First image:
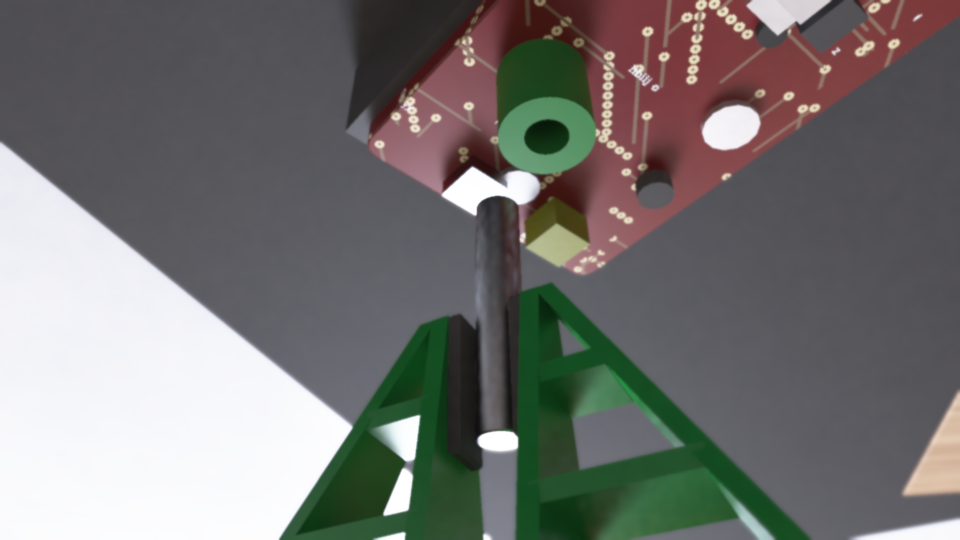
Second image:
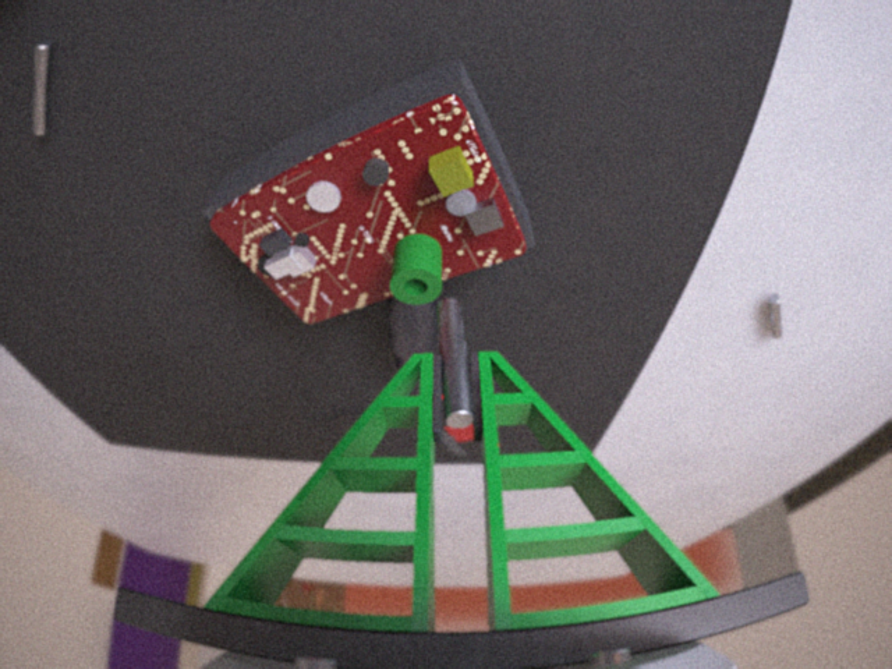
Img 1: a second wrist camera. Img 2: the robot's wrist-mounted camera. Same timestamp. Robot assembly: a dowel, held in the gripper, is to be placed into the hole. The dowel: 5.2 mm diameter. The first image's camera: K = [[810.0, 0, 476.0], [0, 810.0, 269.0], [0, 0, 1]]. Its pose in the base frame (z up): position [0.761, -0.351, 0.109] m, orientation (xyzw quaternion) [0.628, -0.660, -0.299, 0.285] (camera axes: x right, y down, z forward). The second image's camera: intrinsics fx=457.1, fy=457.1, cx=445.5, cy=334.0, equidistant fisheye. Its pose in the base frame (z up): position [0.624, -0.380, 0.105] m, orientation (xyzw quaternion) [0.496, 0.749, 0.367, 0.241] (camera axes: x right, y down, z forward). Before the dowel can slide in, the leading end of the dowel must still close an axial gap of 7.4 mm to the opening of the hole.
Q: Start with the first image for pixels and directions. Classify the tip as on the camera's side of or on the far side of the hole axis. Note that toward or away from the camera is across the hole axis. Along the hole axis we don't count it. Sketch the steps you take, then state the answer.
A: The first image: tip at (497, 207), hole at (546, 137)
The second image: tip at (448, 306), hole at (415, 287)
Let g be the gap along the axis, d the offset away from the first image's camera, and s the offset to the right in the first image
s ≈ -6.5 mm
In the first image it looks 7.7 mm out along the axis: 0.64 g + 0.77 d + 0.04 s = 7.7
In the second image it looks 3.8 mm out along the axis: 0.72 g - 0.67 d - 0.19 s = 3.8
Solving: g = 7.4 mm, d = 4.2 mm
=> far side
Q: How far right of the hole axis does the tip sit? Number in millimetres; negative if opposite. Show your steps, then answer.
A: Tip at (497, 207), hole at (546, 137)
Gap along the axis ≈ 7.4 mm
Pushed straight in, it lands at (496, 166)
Its miss has a component of 52.1 px left
Scale that way ≈ 8.04 px/mm
Offset = 52.1 / 8.04 = 6.5 mm
=> -6.5
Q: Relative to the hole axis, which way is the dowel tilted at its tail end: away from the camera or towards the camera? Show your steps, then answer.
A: If it were straight, the dowel would be seen about 44° from end-on
It's seen about 52° from end-on
Its tail end leans 52 - 44 = 8° away from the camera, so its tip points towards the camera
=> away
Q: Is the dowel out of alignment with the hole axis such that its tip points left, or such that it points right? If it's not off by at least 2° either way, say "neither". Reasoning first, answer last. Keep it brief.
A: Tip at (497, 207)
20 mm back along its center line: (499, 354)
If it were straight, that would be at (501, 341)
The difference has a component of 3.0 px left
At about 9.44 px/mm, that's 3.0 / 9.44 = 0.3 mm
Its tail end leans asin(0.3 / 20) = 1° that way, so its tip points right
=> neither
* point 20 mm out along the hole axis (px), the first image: (557, 258)
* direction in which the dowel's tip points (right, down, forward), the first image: [0.00, -0.83, 0.55]
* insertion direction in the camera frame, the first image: [0.00, -0.75, 0.66]
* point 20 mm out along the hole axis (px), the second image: (411, 358)
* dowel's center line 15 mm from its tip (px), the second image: (453, 357)
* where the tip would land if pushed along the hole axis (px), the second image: (448, 282)
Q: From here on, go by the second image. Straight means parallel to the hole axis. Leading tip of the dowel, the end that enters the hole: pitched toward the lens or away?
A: Away
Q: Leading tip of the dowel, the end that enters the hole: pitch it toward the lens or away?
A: Toward the lens
